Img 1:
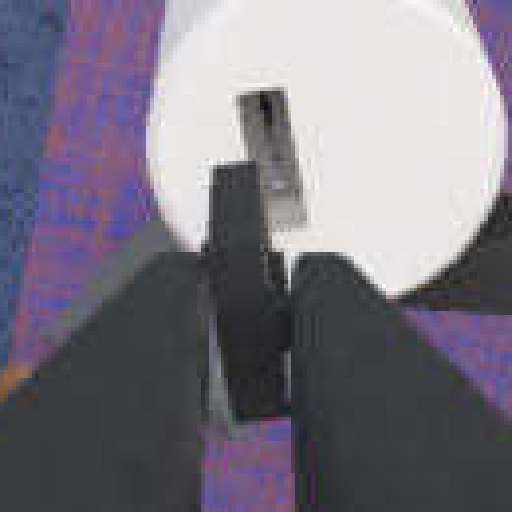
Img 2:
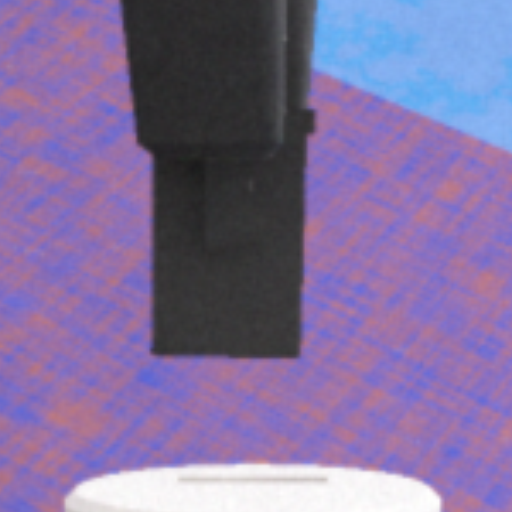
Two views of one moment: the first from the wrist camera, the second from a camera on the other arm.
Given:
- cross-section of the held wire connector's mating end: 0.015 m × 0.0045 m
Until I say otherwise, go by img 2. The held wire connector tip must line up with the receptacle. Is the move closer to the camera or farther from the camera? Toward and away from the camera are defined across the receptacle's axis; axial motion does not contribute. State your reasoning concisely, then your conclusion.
Img 2: tip at (226, 356), receptacle at (251, 479)
Img 1: tip at (246, 235), receptacle at (273, 162)
Let g be the gap along the axis, d the offset away from img 2's camera, and s the offset to the right in img 2
s ≈ -2.5 mm
In img 2 it looks 12.4 mm out along the axis: 0.99 g + 0.14 d = 12.4
In img 1 it looks -2.7 mm across the axis (right is positive): -0.99 d - 0.17 s = -2.7
Solving: g = 12.1 mm, d = 3.2 mm
Answer: Closer
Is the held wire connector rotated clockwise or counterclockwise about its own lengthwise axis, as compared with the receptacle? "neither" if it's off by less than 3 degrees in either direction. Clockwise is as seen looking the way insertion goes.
neither
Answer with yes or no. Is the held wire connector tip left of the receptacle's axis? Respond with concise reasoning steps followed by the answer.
Tip at (226, 356), receptacle at (251, 479)
Gap along the axis ≈ 12.1 mm
Pushed straight in, it lands at (226, 475)
Its miss has a component of 24.5 px left
Scale that way ≈ 9.8 px/mm
Offset = 24.5 / 9.8 = 2.5 mm
Answer: Yes
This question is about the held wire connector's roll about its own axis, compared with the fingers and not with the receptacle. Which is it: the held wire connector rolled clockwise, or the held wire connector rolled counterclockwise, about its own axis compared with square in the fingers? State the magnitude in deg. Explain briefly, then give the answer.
Across its tip, its midline runs from (152, 354) to (300, 357)
Square in the fingers, that would run from (154, 353) to (299, 358)
So it's rolled about 10° counterclockwise
Answer: Counterclockwise, 10 degrees
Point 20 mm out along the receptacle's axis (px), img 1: (275, 237)
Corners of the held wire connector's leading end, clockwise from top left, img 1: (209, 166), (256, 158), (282, 302), (237, 310)
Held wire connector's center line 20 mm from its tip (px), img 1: (246, 318)
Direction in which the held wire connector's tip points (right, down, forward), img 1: [-0.02, -0.40, 0.92]
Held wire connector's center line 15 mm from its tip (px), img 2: (229, 202)
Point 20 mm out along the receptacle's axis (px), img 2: (251, 276)
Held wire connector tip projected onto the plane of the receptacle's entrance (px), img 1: (247, 190)
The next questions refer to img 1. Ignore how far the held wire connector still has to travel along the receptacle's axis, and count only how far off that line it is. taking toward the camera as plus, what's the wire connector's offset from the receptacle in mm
-3.1 mm
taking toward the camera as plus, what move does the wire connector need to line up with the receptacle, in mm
+3.1 mm
